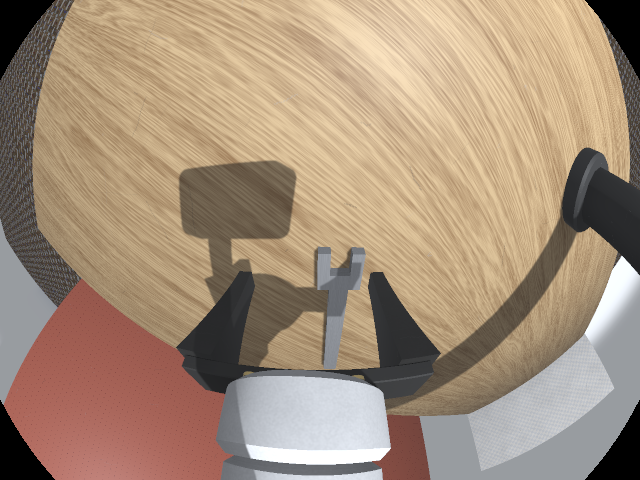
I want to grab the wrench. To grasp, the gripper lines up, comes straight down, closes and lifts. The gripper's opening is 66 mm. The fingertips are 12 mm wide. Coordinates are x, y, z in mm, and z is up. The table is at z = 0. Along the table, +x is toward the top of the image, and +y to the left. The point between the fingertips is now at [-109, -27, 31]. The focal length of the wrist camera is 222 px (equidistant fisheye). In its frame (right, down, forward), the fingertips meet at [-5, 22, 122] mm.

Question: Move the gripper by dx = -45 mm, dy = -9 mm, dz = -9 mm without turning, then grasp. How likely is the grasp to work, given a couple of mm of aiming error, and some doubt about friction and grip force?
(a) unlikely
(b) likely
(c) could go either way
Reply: a

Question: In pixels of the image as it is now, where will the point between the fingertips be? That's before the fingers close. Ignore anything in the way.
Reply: [325, 317]

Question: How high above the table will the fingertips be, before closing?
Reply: 22 mm

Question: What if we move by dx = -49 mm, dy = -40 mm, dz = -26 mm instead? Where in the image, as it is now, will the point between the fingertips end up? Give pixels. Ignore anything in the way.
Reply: [363, 302]

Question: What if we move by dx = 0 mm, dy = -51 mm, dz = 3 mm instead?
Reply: [400, 282]

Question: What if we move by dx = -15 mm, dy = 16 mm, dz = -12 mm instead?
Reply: [286, 284]

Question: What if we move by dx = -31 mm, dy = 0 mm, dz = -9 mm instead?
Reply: [312, 303]

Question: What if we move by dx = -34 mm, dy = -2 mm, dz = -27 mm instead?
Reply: [315, 289]

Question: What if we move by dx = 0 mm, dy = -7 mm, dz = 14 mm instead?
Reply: [323, 297]

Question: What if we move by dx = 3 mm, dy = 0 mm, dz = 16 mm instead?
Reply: [309, 298]
